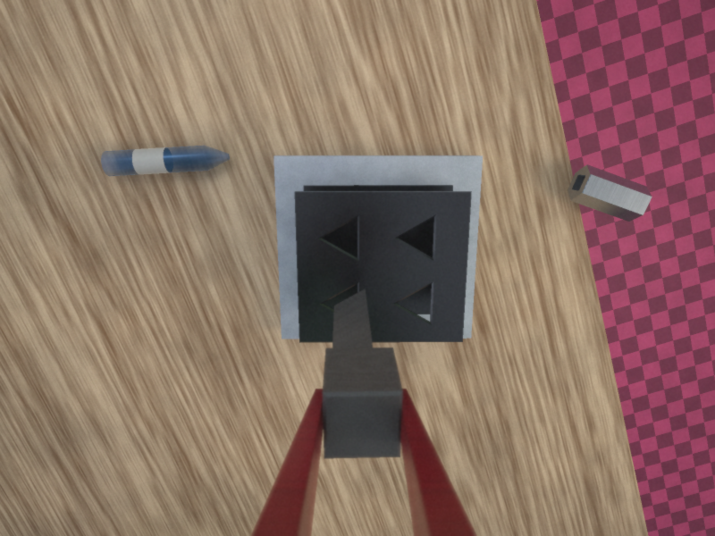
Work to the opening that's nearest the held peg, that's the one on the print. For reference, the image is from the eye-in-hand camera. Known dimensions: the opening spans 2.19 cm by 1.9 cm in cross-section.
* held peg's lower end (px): (354, 305)
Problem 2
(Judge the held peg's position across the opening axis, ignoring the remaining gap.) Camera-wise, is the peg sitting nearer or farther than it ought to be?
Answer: nearer
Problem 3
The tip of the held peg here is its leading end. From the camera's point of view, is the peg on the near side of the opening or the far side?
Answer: The near side.
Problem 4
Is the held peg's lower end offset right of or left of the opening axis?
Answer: right
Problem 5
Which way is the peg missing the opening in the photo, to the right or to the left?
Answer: It's missing it to the right.
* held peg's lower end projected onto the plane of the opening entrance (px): (354, 294)
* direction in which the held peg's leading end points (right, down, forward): [-0.03, -0.31, 0.95]
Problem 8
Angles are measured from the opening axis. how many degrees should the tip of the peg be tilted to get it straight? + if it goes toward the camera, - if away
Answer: -4°
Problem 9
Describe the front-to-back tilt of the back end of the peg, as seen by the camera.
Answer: Leaning away from the camera
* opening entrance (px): (345, 303)
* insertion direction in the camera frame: [-0.01, -0.24, 0.97]
